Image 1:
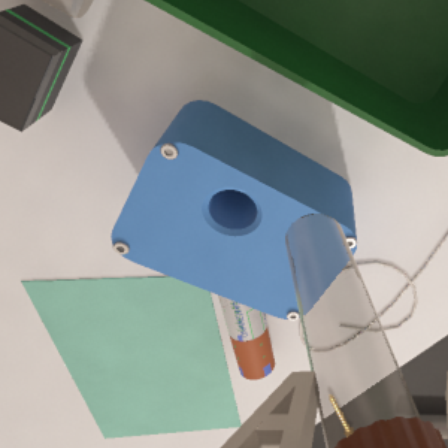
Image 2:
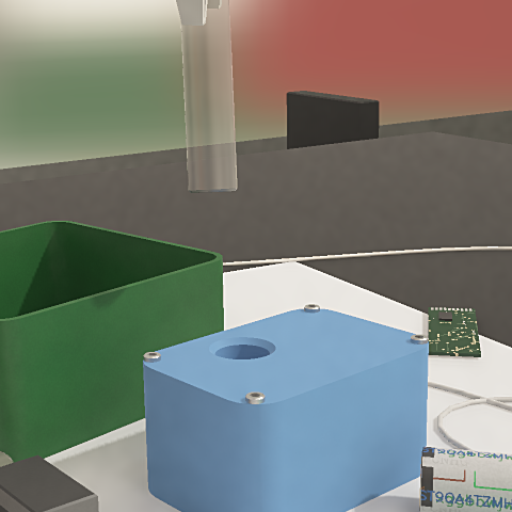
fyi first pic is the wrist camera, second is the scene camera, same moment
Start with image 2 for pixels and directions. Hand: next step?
Tilt the held component's back end 10° nearer to the camera, pivoting on its tip. Shift the held component 8.9 mm to the right and 36.8 mm nearer to the camera. Then push it straight in.
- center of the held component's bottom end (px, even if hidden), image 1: (314, 237)
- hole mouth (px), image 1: (232, 212)
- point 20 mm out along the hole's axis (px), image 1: (223, 241)
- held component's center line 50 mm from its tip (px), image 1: (348, 349)
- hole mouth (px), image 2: (242, 348)
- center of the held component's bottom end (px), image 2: (213, 191)
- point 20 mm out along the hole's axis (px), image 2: (241, 290)
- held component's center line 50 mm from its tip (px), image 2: (206, 51)
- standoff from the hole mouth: 46.2 mm
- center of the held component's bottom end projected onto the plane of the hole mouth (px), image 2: (216, 314)
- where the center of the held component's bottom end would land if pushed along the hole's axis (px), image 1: (316, 170)
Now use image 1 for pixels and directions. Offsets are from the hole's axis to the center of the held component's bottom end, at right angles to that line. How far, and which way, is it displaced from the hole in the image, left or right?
27.8 mm right
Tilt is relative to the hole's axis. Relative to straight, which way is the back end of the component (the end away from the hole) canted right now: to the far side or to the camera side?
Camera side
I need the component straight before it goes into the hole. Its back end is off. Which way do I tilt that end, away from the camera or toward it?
Away from the camera.
